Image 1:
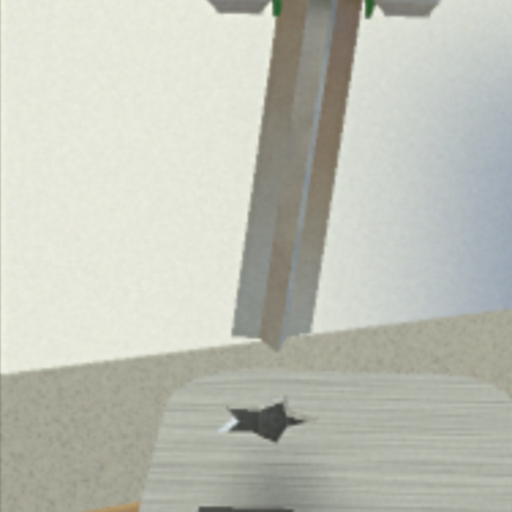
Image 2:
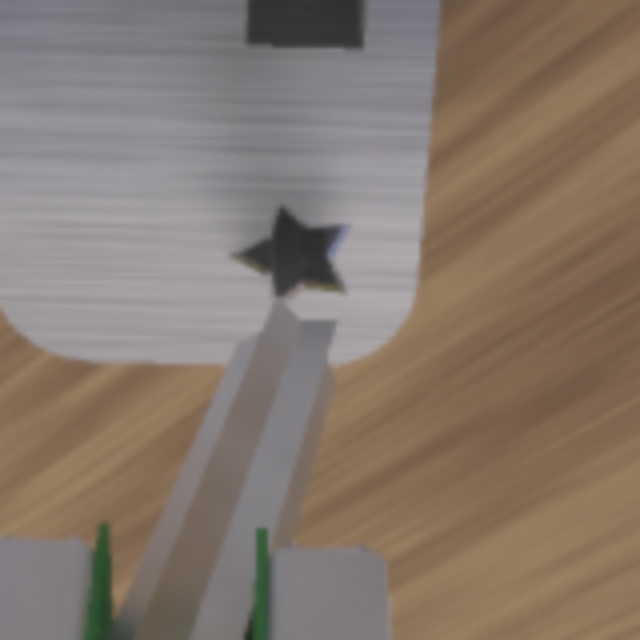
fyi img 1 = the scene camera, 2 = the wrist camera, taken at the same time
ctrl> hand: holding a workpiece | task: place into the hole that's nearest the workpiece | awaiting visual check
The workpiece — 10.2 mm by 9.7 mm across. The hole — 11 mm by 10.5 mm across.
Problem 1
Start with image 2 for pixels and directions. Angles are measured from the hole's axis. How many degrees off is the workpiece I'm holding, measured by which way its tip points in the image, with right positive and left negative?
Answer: 8°
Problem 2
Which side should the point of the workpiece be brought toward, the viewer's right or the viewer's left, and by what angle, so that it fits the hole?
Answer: The viewer's left, 8°
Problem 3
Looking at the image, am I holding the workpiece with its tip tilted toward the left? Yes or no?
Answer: No
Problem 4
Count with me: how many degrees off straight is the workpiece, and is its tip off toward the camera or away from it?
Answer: 8 degrees, away from the camera.
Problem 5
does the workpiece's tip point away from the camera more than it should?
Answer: yes
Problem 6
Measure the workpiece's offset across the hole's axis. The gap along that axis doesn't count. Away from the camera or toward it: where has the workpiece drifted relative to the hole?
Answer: Away from it
